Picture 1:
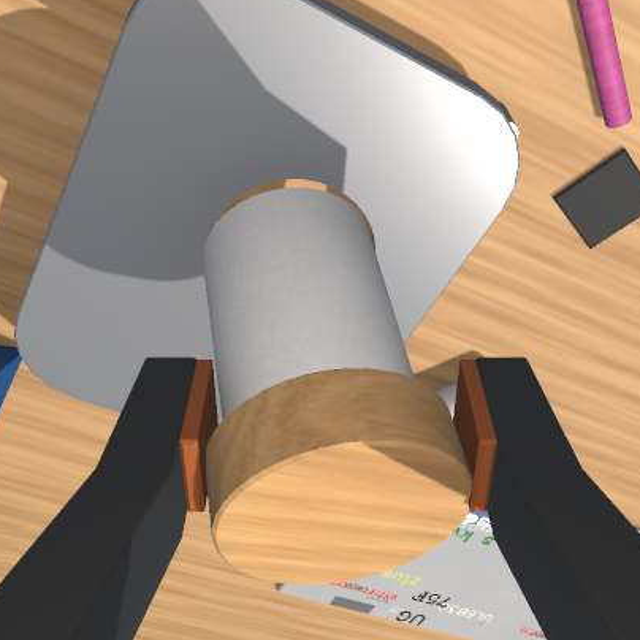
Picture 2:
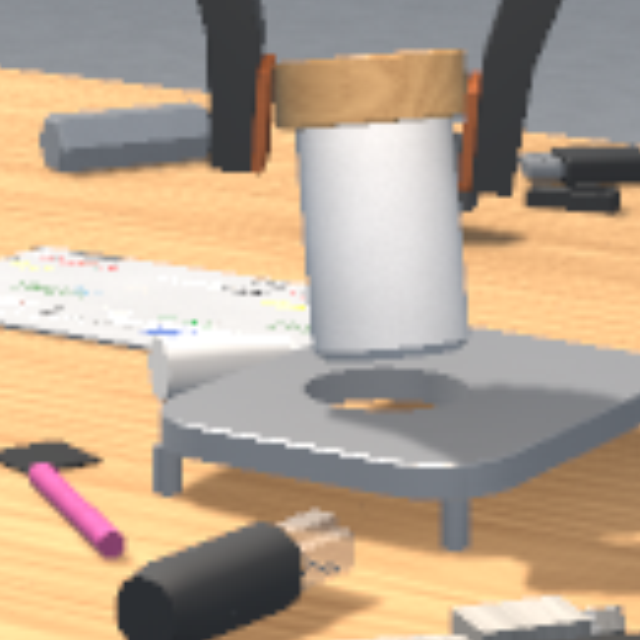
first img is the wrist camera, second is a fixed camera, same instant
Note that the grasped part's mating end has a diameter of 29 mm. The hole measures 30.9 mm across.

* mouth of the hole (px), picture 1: (292, 255)
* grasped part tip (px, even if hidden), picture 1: (286, 249)
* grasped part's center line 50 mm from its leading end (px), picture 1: (338, 491)
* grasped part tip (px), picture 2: (392, 354)
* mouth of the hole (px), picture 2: (386, 388)
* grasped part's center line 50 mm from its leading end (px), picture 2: (370, 83)
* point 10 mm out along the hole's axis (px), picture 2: (387, 336)
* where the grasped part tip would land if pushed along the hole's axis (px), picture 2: (391, 398)
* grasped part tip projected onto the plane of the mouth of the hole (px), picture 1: (284, 224)
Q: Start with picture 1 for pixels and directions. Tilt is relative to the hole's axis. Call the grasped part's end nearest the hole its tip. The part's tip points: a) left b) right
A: a
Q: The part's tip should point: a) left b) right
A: b
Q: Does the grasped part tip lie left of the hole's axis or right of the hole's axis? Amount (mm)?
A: left, 1.1 mm
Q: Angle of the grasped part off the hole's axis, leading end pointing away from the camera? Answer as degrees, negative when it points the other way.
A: -10
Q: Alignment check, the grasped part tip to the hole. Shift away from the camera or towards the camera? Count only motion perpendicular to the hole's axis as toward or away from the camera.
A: away
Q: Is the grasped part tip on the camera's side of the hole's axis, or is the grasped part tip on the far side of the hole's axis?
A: camera's side
